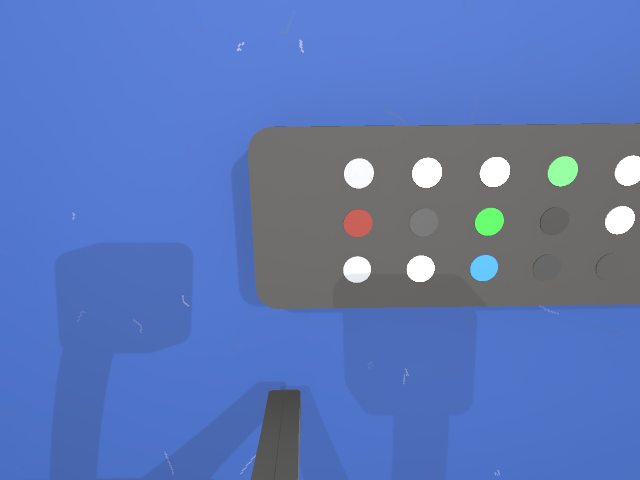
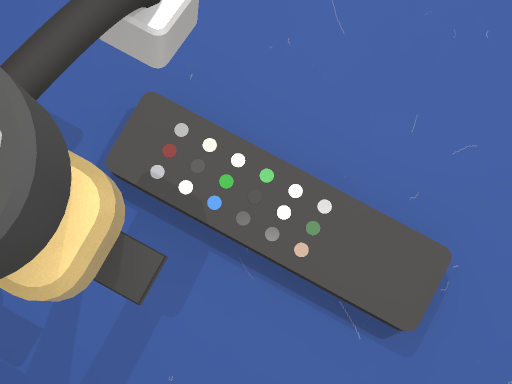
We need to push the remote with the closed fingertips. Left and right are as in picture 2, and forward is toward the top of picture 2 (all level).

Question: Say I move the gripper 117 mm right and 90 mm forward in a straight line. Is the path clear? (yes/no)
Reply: no
